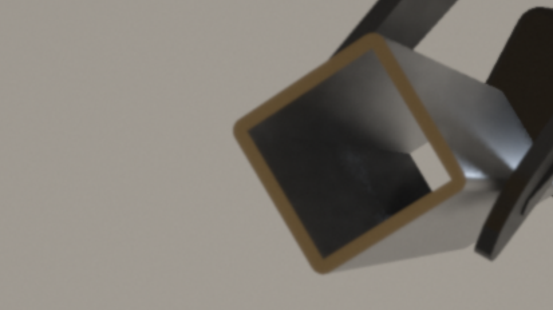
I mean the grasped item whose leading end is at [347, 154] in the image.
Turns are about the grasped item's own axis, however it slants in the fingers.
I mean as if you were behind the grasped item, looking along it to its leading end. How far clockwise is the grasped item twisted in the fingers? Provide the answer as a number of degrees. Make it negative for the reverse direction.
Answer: -29.5
